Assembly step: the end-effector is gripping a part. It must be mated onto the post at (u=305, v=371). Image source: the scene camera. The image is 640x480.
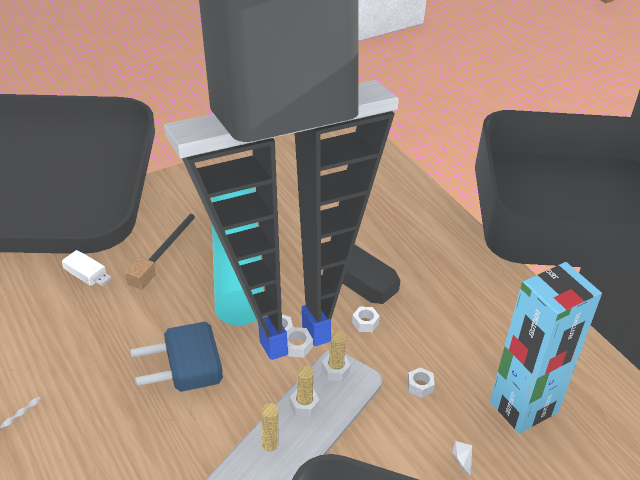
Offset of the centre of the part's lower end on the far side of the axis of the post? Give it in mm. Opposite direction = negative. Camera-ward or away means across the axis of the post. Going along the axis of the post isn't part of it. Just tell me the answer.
14
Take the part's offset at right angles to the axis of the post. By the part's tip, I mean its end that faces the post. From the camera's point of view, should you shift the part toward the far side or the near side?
The near side
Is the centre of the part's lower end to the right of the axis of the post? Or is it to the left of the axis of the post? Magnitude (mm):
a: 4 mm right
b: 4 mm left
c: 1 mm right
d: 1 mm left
b
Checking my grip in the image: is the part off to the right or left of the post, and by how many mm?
Left, 4 mm
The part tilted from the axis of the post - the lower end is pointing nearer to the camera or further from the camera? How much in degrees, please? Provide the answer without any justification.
5° further
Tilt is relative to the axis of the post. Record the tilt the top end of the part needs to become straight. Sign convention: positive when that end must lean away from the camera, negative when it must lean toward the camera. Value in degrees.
5°
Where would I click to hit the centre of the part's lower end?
(297, 346)
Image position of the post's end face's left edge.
(297, 371)
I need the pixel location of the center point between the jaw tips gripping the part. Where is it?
(295, 341)
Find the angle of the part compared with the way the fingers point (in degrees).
13
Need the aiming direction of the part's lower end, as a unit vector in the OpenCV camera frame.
[0.01, 0.68, 0.73]
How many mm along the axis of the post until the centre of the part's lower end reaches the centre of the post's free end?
2 mm
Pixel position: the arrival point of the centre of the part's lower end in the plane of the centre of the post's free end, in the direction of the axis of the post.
(297, 349)
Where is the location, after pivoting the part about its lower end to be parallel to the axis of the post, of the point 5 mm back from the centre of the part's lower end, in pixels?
(298, 339)
